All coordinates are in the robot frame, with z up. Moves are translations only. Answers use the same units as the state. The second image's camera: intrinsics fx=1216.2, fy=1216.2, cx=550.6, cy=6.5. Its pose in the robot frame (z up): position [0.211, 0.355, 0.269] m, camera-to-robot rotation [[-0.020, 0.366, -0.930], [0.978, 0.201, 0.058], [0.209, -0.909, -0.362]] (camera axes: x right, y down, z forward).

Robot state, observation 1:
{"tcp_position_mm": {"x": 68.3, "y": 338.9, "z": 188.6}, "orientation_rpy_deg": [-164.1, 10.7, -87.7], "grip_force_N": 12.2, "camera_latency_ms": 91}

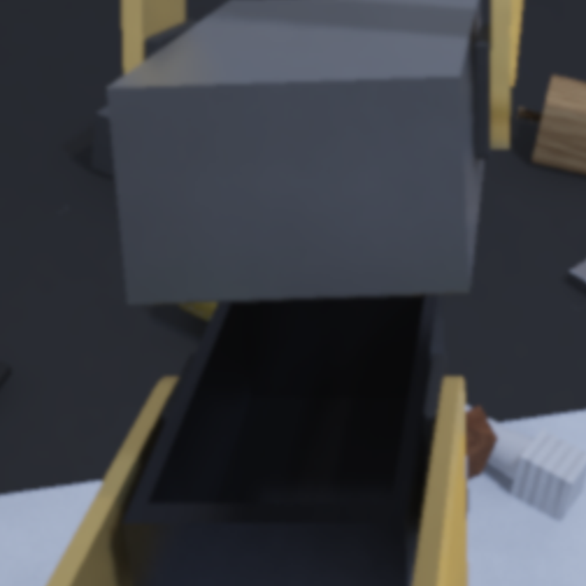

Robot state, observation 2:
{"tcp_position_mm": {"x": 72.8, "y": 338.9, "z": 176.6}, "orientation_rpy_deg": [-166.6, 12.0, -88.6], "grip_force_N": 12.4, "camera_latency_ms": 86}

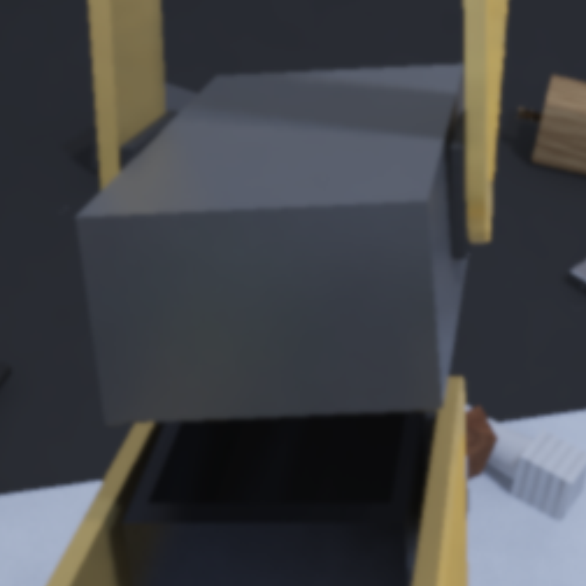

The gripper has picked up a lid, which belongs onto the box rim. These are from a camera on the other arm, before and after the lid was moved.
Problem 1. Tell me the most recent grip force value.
12.4 N
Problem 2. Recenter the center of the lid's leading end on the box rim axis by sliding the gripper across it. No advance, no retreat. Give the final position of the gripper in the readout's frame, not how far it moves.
{"x": 75.2, "y": 336.6, "z": 176.1}
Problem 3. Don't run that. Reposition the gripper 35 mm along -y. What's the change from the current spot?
{"x": 0.0, "y": -35.0, "z": 0.0}
